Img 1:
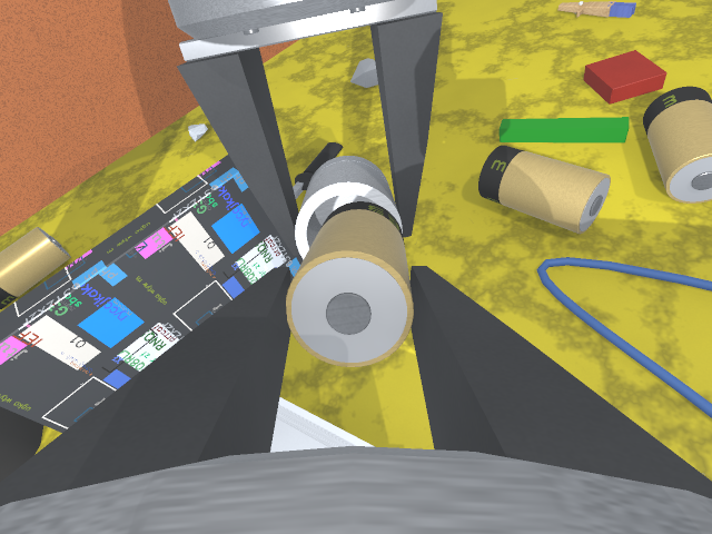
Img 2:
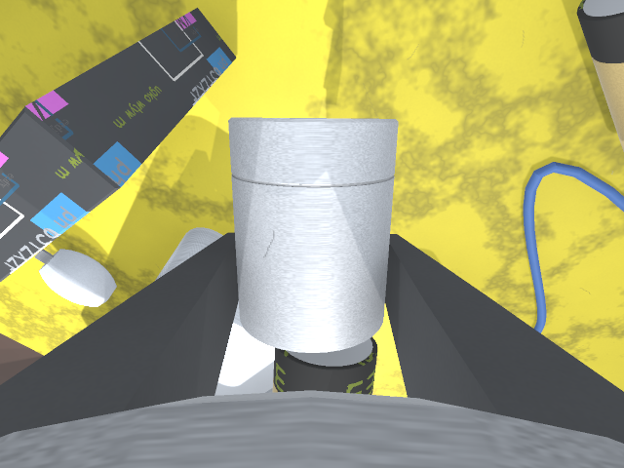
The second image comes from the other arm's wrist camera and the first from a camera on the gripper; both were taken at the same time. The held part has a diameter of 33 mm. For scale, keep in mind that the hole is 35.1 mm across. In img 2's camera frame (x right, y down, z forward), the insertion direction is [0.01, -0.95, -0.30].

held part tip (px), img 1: (361, 243)
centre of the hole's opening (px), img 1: (348, 235)
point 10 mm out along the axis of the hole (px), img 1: (348, 244)
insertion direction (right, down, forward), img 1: [-0.02, -0.42, 0.91]
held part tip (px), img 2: (326, 340)
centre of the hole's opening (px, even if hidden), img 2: (311, 309)
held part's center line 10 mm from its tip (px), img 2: (324, 367)
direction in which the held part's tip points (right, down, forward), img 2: [0.07, -0.98, -0.21]
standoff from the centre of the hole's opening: 10.8 mm
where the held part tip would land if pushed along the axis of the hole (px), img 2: (327, 310)
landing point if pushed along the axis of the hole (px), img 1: (360, 233)
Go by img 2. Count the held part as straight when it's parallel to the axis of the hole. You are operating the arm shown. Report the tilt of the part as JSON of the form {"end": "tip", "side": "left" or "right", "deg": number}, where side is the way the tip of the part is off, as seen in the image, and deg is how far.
{"end": "tip", "side": "right", "deg": 3}
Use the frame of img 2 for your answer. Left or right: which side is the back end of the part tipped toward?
Left
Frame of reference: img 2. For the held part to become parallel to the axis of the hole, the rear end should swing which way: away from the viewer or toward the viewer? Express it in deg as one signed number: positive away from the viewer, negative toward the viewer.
6
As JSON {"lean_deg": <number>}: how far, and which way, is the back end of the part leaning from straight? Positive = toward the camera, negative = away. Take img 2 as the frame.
{"lean_deg": 6}
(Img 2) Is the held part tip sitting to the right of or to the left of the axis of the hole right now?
right
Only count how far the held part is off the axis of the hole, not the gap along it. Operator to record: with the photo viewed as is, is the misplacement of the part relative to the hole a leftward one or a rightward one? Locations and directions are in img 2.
Rightward
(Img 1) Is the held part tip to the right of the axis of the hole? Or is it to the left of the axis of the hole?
right
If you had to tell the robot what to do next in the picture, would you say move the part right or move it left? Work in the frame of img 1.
I'd say move it left.
